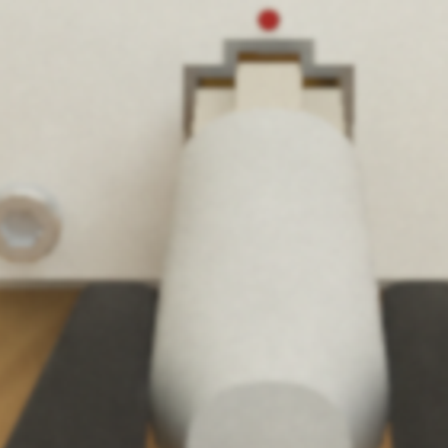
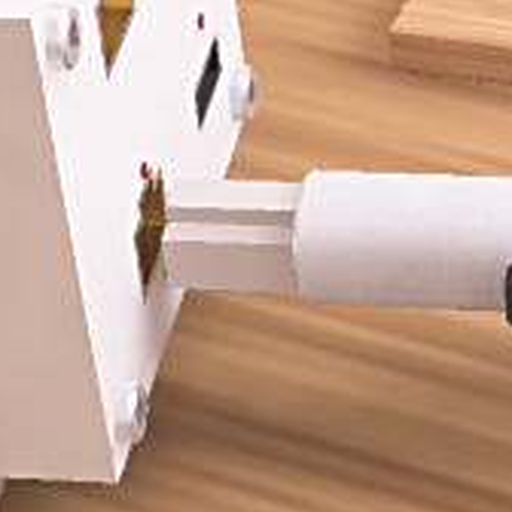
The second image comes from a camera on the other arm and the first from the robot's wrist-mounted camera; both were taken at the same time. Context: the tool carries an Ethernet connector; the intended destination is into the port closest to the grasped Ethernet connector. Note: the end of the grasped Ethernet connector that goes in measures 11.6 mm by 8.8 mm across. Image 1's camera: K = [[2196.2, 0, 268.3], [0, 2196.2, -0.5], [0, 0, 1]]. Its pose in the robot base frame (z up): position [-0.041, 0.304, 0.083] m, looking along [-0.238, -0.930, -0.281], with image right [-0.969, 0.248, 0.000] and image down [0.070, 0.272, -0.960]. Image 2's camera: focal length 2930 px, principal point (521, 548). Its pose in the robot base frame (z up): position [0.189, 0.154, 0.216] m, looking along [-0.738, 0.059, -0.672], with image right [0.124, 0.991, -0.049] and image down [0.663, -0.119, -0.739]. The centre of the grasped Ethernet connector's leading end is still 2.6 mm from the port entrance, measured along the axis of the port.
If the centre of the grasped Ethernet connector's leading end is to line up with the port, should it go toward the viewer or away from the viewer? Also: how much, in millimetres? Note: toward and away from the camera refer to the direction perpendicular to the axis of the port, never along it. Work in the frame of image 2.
0.0 mm
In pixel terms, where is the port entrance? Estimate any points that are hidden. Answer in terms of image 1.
(268, 116)
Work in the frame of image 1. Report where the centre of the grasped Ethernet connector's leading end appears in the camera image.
(268, 126)
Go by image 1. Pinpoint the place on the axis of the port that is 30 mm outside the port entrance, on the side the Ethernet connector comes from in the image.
(268, 259)
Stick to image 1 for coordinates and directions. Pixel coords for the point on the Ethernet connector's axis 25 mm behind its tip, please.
(268, 244)
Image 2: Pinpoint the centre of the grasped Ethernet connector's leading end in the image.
(175, 232)
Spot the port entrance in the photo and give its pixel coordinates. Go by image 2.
(152, 232)
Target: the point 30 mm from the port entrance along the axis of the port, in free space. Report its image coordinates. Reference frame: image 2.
(415, 242)
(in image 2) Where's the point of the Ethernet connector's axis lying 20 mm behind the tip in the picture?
(350, 239)
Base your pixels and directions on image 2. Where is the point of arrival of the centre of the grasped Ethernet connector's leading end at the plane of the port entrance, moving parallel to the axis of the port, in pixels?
(152, 232)
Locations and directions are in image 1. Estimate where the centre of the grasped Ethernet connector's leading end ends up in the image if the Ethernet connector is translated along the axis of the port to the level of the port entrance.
(268, 115)
